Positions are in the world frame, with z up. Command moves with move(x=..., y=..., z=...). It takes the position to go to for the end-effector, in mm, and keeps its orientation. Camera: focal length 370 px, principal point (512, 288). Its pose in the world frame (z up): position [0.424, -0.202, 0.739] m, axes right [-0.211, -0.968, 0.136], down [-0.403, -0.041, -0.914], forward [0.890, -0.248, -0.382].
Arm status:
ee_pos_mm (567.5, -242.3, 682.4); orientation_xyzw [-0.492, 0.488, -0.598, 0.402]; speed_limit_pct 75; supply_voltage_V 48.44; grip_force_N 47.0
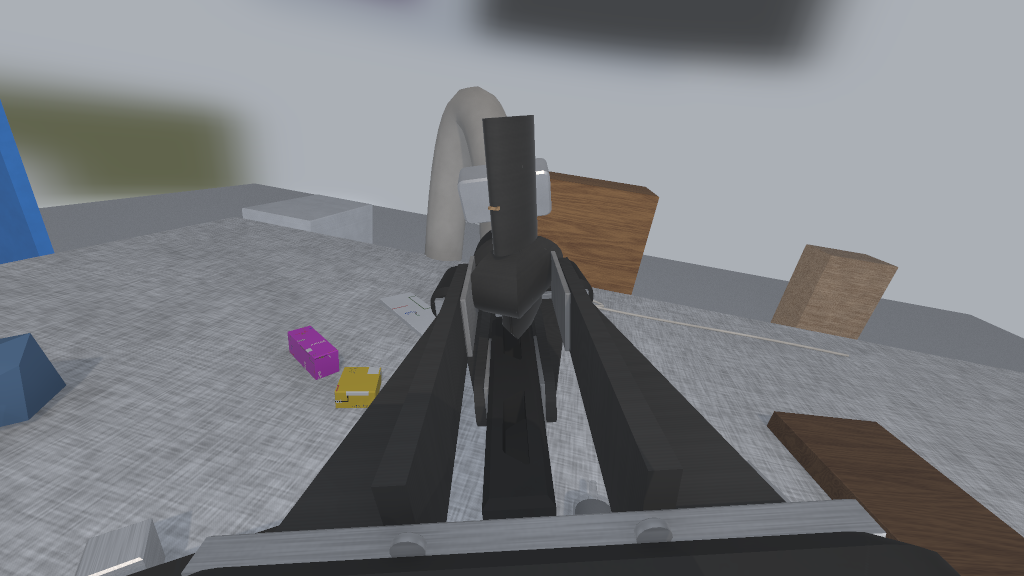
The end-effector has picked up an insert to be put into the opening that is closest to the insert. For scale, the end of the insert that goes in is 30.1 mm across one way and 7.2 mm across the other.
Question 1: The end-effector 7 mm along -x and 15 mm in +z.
move(x=560.5, y=-242.3, z=697.4)
